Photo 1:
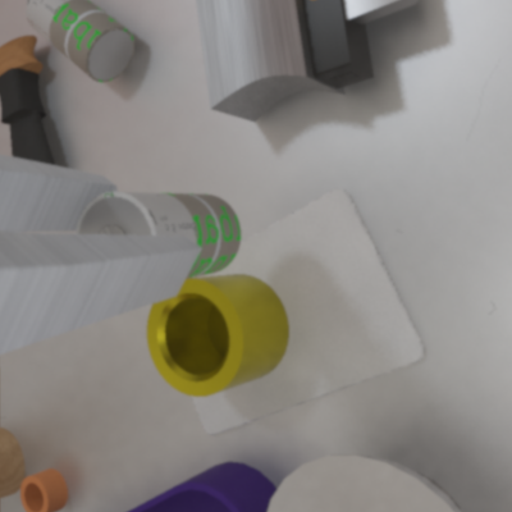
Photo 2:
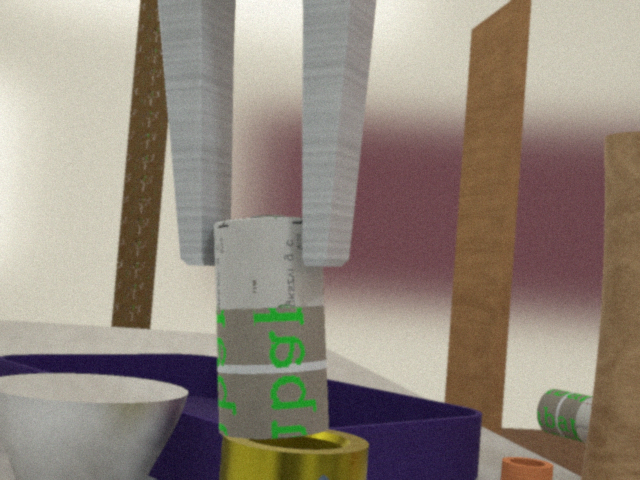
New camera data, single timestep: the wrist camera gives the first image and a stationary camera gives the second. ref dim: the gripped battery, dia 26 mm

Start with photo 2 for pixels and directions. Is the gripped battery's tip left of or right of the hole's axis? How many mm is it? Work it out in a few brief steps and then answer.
Tip at (274, 431), hole at (296, 438)
Gap along the axis ≈ 8.1 mm
Pushed straight in, it lands at (271, 465)
Its miss has a component of 22.1 px left
Scale that way ≈ 3.87 px/mm
Offset = 22.1 / 3.87 = 5.7 mm
Final answer: left, 5.7 mm

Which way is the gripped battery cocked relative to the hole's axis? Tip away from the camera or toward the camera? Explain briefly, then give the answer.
If it were straight, the gripped battery would be seen about 80° from end-on
It's seen about 82° from end-on
Its rear end leans 82 - 80 = 2° away from the camera, so its tip points toward the camera
Final answer: toward

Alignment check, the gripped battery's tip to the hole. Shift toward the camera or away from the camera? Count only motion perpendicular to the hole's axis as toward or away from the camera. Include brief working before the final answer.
Photo 2: tip at (274, 431), hole at (296, 438)
Photo 1: tip at (205, 234), hole at (192, 337)
Let g be the gap along the axis, d the offset away from photo 2's camera, and s the offset to the right in photo 2
s ≈ -5.7 mm
In photo 2 it looks 1.3 mm out along the axis: 0.98 g + 0.18 d = 1.3
In photo 1 it looks -31.4 mm across the axis (down is positive): 0.92 d - 0.4 s = -31.4
Solving: g = 8.1 mm, d = -36.6 mm
Final answer: away

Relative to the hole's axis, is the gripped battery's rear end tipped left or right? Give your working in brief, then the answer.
Tip at (274, 431)
50 mm back along its center line: (267, 222)
If it were straight, that would be at (291, 222)
The difference has a component of 23.3 px left
At about 4.15 px/mm, that's 23.3 / 4.15 = 5.6 mm
Its rear end leans asin(5.6 / 50) = 6° that way, so its tip points right
Final answer: left
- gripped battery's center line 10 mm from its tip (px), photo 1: (190, 235)
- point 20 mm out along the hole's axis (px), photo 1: (155, 344)
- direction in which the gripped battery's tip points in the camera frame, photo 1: [0.53, -0.04, 0.85]
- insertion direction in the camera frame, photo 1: [0.62, 0.01, 0.79]
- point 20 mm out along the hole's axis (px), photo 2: (301, 366)
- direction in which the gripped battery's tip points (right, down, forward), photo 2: [0.03, 1.00, -0.07]
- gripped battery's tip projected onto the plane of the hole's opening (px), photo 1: (218, 234)
